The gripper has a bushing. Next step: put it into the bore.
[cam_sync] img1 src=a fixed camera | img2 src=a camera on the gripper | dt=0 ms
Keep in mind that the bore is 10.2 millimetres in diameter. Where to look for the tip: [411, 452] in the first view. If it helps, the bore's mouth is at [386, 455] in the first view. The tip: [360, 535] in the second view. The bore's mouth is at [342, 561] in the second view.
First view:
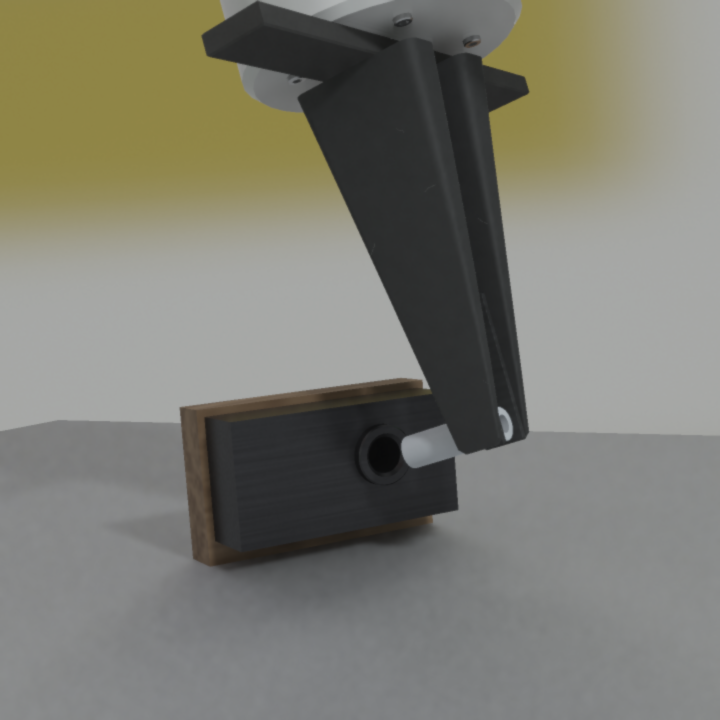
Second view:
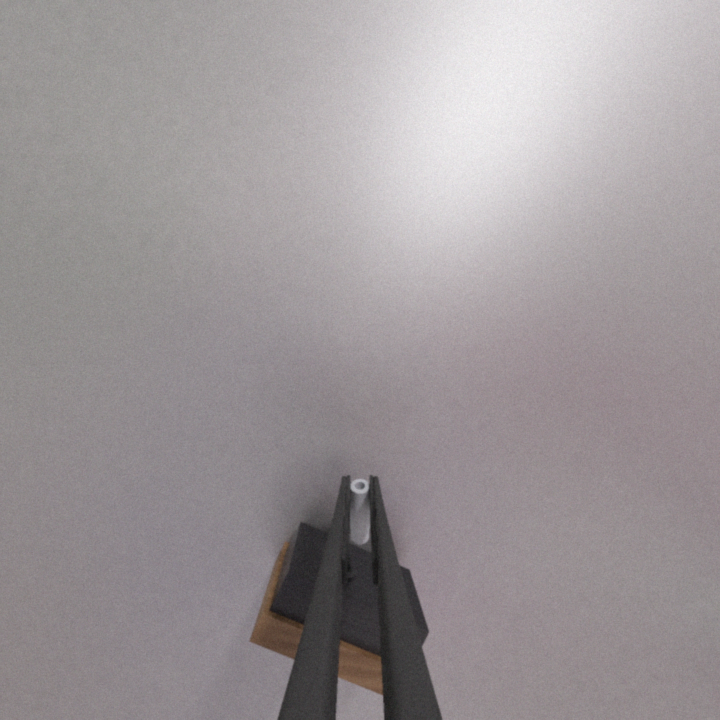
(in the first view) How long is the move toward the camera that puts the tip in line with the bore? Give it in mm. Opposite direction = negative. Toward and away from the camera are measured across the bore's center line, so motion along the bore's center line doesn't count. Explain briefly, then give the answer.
The first view: tip at [411, 452], bore at [386, 455]
The second view: tip at [360, 535], bore at [342, 561]
Let g be the gap along the axis, d the offset away from the first view's camera, and s the offset downward in the first view
s ≈ -2.1 mm
In the first view it looks 6.4 mm out along the axis: 0.51 g + 0.86 d + 0.01 s = 6.4
In the second view it looks 12.5 mm out along the axis: 0.84 g - 0.01 d + 0.55 s = 12.5
Solving: g = 16.2 mm, d = -2.2 mm
Final answer: -2.2

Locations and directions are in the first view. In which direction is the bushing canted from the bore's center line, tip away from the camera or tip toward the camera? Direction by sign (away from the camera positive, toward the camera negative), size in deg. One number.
-22

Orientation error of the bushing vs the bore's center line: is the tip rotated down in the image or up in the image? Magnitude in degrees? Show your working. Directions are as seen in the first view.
Tip at [411, 452]
20 mm back along its center line: [473, 432]
If it were straight, that would be at [452, 460]
The difference has a component of 31.0 px up in the image
At about 3.93 px/mm, that's 31.0 / 3.93 = 7.9 mm
Its tail end leans asin(7.9 / 20) = 23° that way, so its tip points down in the image
Final answer: down, 23°
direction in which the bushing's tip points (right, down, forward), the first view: [-0.78, 0.29, 0.56]
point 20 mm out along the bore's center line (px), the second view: [360, 524]
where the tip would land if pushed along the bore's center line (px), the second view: [344, 566]
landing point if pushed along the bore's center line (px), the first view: [381, 446]

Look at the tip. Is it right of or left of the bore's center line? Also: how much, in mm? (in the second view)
right, 2.2 mm

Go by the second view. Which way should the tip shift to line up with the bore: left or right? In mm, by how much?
left, 2.2 mm
